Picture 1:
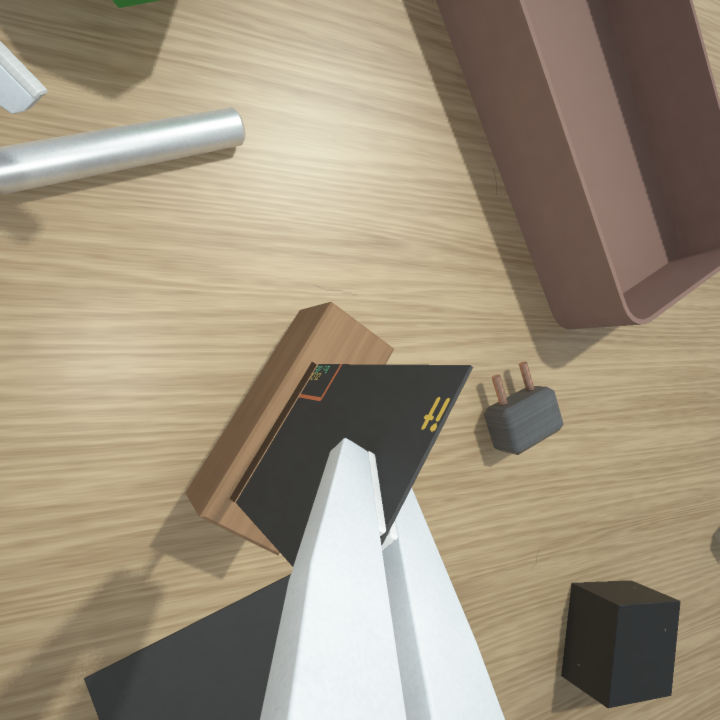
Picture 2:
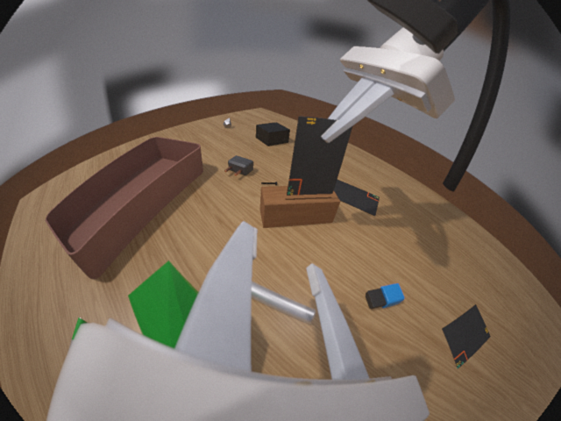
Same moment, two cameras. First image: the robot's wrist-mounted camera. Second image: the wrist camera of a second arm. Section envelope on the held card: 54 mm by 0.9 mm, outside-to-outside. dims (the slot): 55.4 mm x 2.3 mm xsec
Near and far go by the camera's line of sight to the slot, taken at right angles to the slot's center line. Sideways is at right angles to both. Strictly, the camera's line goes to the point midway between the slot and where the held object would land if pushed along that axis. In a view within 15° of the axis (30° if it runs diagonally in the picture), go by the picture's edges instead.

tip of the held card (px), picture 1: (279, 431)
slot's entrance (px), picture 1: (274, 429)
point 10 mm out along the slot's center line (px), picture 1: (283, 433)
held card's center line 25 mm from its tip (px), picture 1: (304, 441)
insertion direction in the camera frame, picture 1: [-0.44, 0.00, 0.90]
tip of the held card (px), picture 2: (310, 194)
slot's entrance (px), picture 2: (309, 198)
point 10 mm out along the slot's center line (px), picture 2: (311, 191)
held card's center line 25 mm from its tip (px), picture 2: (314, 175)
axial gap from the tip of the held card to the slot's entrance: 6 mm
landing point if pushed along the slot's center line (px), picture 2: (309, 198)
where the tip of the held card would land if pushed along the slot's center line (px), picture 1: (274, 429)

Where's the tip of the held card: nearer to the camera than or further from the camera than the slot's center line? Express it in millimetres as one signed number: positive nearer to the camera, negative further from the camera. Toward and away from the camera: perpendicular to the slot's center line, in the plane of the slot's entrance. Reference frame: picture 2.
0

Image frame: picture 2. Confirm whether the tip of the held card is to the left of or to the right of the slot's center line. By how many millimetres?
0 mm

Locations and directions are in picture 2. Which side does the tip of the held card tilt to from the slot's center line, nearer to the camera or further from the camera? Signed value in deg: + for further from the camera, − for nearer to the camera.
0

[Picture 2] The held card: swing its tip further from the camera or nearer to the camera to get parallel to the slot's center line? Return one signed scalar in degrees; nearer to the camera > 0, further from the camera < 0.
0

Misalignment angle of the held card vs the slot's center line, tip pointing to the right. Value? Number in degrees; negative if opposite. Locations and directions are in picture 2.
0

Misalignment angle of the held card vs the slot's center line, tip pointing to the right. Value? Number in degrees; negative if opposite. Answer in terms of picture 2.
0
